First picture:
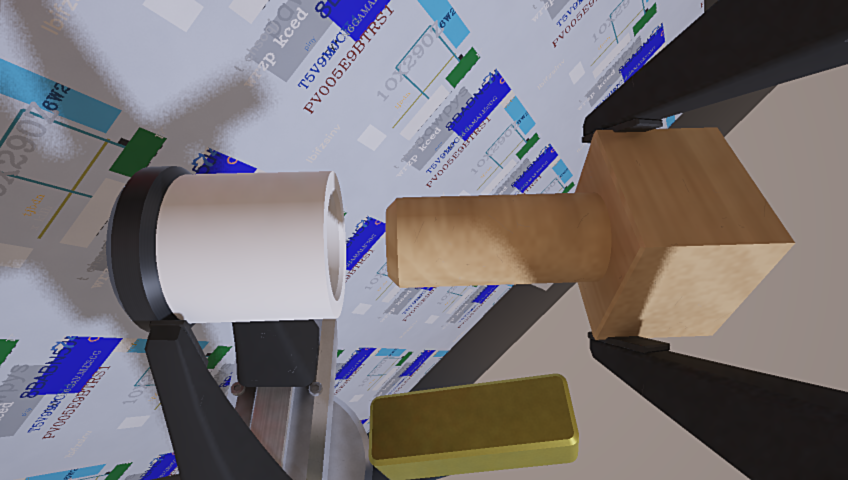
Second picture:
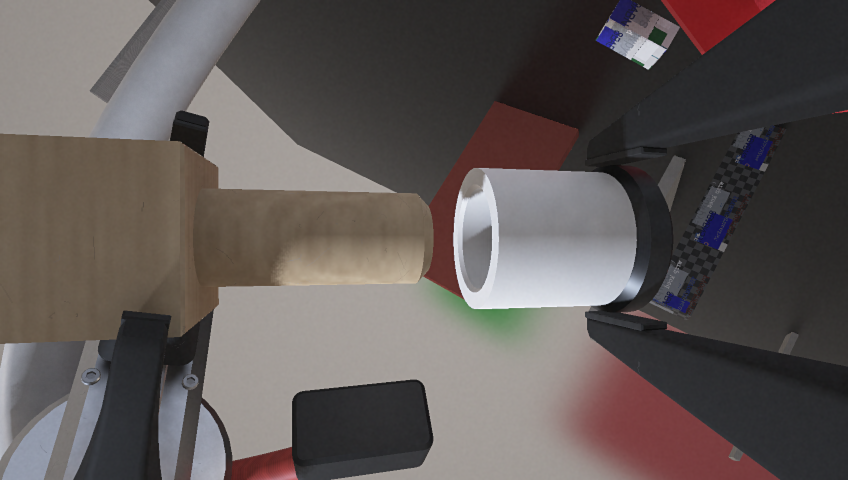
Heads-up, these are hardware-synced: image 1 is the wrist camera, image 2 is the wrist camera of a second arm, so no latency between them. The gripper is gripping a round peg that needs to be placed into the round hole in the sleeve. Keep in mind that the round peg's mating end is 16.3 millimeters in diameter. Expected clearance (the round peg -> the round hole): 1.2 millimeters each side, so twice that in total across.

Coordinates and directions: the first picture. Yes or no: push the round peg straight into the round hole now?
Yes. It's lined up and straight, so push it straight in.
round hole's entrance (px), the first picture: (336, 244)
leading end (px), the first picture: (387, 242)
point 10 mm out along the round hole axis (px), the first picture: (392, 242)
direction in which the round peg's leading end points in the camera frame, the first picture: [-1.00, 0.03, -0.03]
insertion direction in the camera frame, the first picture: [-1.00, 0.03, -0.03]
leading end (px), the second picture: (425, 238)
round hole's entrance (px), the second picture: (473, 238)
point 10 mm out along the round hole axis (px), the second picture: (420, 238)
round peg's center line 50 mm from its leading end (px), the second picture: (119, 237)
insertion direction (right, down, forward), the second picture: [0.97, 0.00, 0.23]
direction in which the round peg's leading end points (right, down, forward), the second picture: [0.97, 0.00, 0.23]
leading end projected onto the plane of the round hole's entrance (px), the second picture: (473, 238)
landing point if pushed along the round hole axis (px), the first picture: (336, 244)
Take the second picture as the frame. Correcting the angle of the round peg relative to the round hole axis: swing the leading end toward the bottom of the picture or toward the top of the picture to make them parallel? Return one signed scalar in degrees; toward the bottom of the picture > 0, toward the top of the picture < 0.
0.0
